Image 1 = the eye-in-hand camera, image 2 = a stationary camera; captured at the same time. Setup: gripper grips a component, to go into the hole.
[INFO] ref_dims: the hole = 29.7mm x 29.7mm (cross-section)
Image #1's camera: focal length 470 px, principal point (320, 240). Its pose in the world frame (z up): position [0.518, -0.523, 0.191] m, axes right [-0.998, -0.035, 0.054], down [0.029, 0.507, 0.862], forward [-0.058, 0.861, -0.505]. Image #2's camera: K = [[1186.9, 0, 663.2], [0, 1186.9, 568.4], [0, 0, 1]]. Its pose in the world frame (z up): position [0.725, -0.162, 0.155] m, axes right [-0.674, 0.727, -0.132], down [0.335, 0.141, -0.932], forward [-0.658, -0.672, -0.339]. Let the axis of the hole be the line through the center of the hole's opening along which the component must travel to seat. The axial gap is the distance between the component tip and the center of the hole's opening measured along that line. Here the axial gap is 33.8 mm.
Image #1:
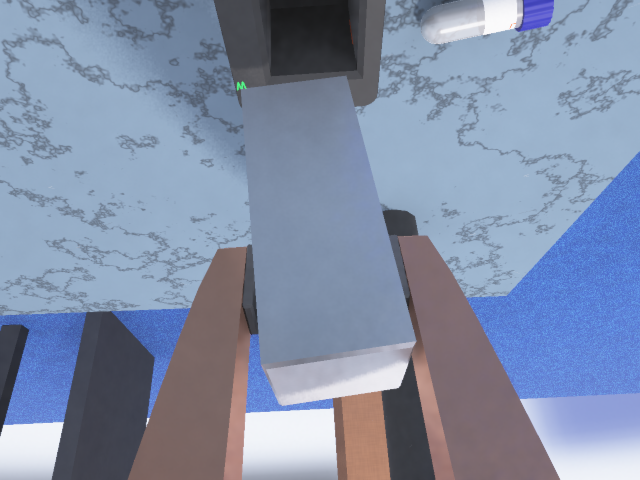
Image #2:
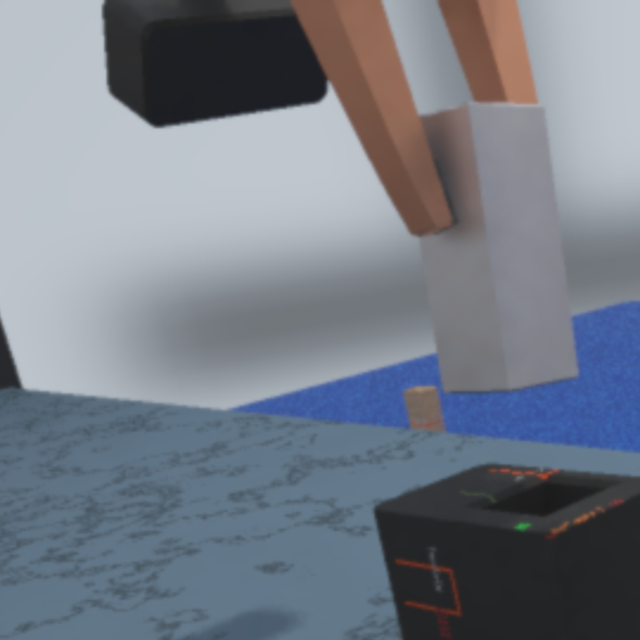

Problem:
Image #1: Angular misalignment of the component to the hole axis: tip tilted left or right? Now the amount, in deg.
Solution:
left, 5°
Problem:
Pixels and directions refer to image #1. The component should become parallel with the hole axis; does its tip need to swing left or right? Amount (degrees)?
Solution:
right, 5°
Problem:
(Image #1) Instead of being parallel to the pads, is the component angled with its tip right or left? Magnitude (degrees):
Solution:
left, 5°
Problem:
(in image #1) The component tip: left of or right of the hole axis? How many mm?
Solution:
left, 5.5 mm
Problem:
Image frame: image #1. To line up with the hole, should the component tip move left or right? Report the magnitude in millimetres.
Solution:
right, 5.5 mm
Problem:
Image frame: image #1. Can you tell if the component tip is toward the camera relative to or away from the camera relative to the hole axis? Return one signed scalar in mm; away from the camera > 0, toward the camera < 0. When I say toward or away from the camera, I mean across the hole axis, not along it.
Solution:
0.6
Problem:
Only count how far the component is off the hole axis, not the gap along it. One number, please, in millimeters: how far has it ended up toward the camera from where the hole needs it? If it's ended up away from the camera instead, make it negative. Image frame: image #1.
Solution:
-0.6 mm
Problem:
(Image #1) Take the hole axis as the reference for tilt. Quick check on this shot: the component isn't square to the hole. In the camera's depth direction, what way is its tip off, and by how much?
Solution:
Away from the camera, 3°
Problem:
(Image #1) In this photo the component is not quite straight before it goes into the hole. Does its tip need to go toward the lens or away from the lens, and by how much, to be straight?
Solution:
Toward the lens, 3°
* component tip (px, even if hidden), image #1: (297, 120)
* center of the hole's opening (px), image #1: (311, 39)
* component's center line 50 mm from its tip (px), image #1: (323, 275)
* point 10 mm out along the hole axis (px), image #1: (313, 60)
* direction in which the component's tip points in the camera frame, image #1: [-0.14, -0.83, 0.54]
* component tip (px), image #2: (511, 386)
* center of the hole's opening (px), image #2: (543, 494)
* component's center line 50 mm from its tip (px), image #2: (485, 202)
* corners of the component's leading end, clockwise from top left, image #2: (447, 394), (513, 380), (575, 378), (509, 392)
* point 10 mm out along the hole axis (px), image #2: (537, 461)
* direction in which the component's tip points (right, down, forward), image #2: [0.11, 0.96, 0.25]
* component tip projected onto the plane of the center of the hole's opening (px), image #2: (531, 499)
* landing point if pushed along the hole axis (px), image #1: (294, 42)
